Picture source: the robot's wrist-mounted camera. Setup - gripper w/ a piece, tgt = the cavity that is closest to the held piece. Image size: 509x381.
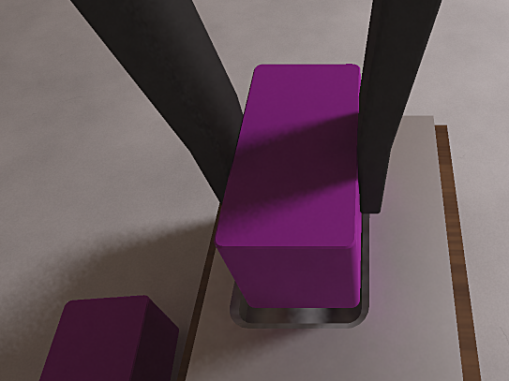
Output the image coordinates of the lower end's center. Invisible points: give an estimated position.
(311, 213)
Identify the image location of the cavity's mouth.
(307, 219)
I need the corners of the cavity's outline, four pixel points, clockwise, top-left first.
(267, 143), (363, 142), (361, 320), (234, 320)
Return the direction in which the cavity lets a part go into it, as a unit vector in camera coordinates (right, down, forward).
[0.01, 0.62, 0.79]
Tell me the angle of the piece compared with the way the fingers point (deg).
1°
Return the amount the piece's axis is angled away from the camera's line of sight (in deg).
32°
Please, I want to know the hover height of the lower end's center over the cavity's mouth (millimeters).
2.3 mm
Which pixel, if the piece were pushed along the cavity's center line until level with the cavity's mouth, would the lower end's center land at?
(312, 218)
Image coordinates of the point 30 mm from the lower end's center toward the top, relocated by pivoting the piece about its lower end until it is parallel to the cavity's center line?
(298, 148)
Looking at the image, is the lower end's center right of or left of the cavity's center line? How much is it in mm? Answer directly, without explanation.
Right, 1.5 mm
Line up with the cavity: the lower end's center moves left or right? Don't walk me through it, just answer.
Left
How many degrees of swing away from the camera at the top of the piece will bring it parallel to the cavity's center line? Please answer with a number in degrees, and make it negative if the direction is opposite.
0
